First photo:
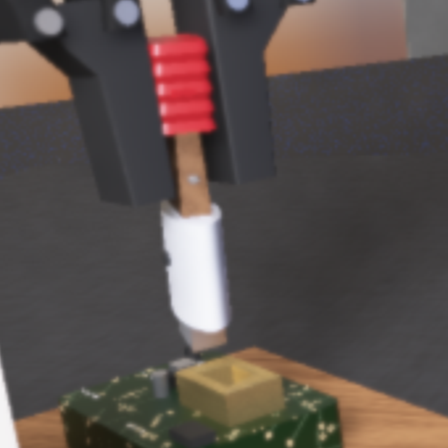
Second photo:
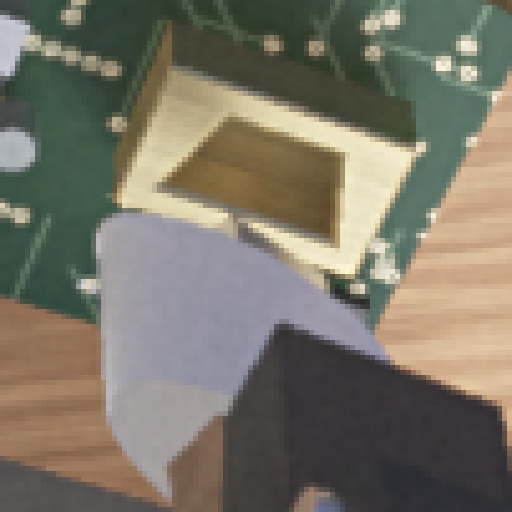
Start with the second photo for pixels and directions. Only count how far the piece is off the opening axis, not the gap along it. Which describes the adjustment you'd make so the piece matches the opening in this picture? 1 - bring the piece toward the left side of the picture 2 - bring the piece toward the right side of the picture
2

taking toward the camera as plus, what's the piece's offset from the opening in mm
-3.7 mm

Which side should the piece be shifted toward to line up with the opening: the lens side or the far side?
the lens side

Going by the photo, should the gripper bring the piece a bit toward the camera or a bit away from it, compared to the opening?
A bit toward the camera, 3.7 mm.

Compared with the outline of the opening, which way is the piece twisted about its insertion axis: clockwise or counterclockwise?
It's twisted clockwise.
